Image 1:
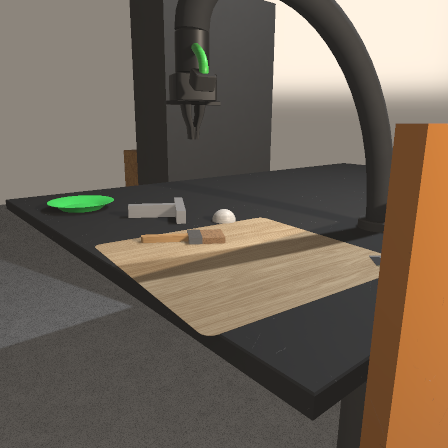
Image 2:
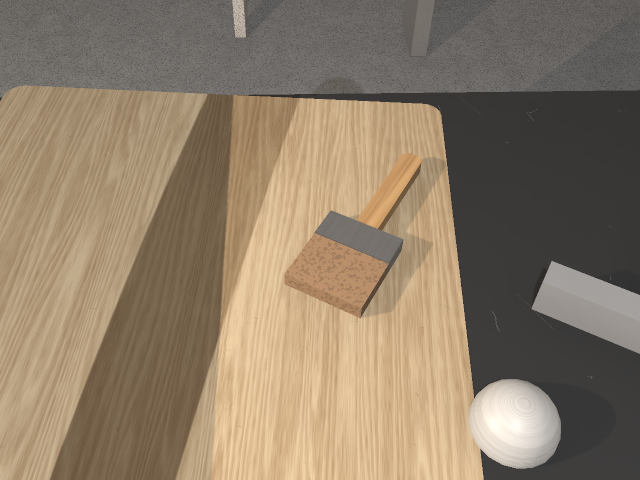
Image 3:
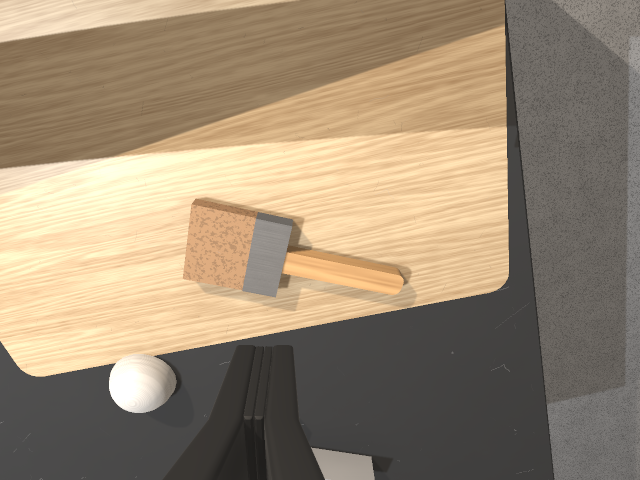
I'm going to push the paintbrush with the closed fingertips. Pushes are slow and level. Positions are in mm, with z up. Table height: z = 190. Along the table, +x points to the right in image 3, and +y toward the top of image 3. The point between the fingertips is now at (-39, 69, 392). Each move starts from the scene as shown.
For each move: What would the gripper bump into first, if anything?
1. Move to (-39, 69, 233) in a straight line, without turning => Nothing
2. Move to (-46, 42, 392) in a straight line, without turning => Nothing
